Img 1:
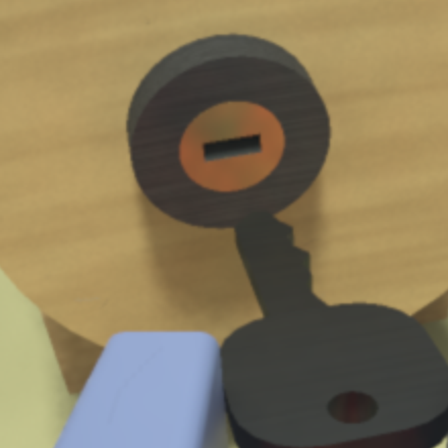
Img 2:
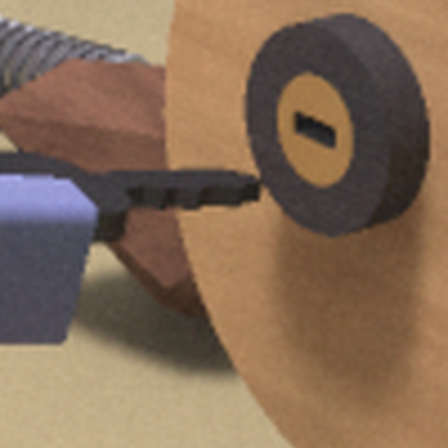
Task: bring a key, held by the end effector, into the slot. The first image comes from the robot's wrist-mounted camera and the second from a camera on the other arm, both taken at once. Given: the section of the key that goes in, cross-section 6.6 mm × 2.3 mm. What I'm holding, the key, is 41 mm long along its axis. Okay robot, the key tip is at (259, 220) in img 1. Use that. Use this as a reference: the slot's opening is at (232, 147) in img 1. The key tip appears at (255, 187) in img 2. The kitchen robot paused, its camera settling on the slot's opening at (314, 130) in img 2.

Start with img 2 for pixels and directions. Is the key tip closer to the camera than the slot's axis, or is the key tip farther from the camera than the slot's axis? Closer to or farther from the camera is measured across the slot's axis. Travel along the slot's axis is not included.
Farther
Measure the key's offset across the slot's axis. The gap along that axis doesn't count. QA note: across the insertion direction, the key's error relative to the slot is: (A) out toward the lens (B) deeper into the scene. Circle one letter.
B
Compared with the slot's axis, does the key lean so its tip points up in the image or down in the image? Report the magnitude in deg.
Down, 9°
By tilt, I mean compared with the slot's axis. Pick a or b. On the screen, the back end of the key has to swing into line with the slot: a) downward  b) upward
a
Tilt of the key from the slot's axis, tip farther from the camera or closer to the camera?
Farther
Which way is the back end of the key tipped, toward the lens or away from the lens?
Toward the lens
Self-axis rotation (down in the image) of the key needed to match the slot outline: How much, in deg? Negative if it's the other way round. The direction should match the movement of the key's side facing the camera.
-2
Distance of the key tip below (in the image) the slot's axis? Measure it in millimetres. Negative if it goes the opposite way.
4
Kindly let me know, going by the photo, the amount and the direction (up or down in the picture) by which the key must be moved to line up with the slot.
Up, 4 mm
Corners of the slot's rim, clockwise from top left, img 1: (202, 143), (260, 133), (261, 152), (204, 161)
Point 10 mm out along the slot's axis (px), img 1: (248, 194)
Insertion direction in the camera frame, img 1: [-0.26, -0.72, 0.64]
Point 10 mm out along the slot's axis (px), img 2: (246, 147)
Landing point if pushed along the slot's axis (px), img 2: (318, 170)
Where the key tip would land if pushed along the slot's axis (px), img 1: (244, 176)
